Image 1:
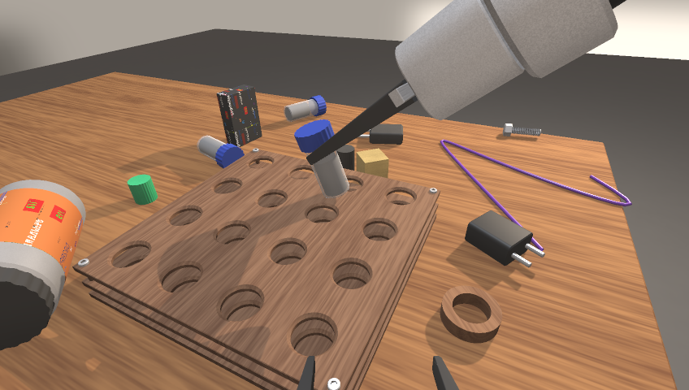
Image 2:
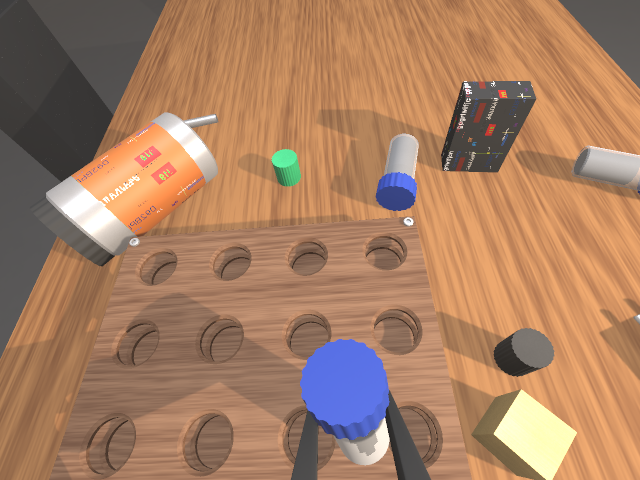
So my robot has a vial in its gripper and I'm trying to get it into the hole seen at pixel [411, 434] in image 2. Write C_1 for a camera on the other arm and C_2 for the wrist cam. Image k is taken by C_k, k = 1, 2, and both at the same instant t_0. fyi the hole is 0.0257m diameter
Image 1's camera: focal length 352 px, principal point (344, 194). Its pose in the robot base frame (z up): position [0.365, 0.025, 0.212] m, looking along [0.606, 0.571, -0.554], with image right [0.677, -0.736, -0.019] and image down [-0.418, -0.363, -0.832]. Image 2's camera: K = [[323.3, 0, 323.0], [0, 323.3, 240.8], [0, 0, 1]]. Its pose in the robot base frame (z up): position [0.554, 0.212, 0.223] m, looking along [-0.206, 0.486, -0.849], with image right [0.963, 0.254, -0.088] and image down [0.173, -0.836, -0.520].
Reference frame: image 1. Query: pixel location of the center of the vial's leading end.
(336, 190)
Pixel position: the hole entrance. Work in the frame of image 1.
(348, 183)
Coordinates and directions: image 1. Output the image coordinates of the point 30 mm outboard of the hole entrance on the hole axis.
(347, 155)
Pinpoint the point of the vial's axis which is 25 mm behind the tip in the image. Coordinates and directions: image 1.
(327, 167)
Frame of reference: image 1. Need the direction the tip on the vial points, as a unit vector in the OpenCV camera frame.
[0.31, 0.80, 0.51]
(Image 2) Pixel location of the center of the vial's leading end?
(363, 435)
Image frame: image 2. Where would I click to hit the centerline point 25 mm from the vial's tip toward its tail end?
(356, 416)
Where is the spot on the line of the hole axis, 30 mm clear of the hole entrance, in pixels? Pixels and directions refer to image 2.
(422, 433)
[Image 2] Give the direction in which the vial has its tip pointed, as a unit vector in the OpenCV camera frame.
[0.20, 0.72, 0.66]
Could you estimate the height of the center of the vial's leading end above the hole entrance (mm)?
5.1
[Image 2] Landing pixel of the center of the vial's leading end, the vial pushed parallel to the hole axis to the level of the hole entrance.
(363, 435)
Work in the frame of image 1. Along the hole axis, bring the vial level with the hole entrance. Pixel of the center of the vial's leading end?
(336, 195)
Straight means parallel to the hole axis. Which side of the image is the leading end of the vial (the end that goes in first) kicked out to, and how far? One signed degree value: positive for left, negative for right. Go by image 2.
-6.8°
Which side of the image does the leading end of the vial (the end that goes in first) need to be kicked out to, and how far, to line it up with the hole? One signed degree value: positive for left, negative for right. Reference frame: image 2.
6.8°
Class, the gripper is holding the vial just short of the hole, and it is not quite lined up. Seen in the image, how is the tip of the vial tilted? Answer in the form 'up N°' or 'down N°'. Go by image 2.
down 15.5°
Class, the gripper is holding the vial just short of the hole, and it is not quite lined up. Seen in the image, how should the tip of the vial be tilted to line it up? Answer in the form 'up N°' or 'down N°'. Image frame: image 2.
up 15.5°
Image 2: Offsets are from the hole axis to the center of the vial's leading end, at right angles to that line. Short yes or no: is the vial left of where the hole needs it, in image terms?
Yes
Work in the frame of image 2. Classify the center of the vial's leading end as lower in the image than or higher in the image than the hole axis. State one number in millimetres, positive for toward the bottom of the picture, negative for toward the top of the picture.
+0.6
